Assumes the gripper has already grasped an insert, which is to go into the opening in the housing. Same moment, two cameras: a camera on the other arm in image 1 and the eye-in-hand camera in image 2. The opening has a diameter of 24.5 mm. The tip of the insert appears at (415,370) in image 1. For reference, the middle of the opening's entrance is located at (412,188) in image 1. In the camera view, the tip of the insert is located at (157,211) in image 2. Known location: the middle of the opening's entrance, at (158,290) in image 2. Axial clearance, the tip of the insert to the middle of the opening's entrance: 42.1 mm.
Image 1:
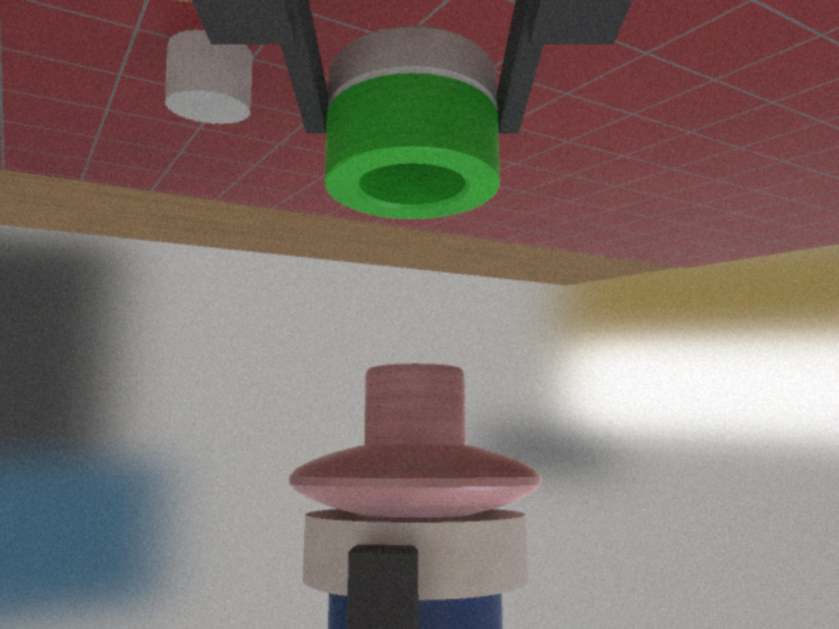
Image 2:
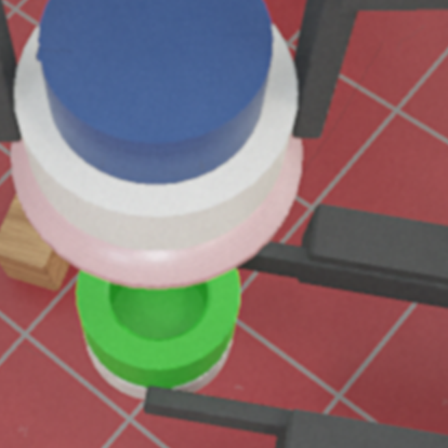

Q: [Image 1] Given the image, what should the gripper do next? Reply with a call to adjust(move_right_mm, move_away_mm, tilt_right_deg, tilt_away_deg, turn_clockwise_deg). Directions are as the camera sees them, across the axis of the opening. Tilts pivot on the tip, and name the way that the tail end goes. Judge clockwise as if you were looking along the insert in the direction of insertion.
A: adjust(-0.6, 0.1, 0, 0, 0)
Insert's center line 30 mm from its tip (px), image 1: (415,516)
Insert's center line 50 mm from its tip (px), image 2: (155,55)
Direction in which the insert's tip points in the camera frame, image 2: [0.00, 0.29, 0.96]
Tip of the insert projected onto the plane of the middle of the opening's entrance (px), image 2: (158,292)
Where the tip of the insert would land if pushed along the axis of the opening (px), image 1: (414,188)
